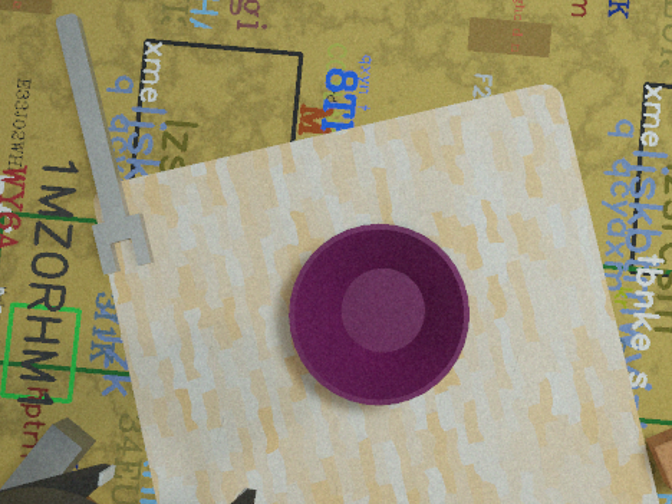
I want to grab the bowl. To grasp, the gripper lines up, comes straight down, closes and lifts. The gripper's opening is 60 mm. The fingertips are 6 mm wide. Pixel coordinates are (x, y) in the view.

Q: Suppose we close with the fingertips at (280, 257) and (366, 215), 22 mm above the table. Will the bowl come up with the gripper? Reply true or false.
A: false
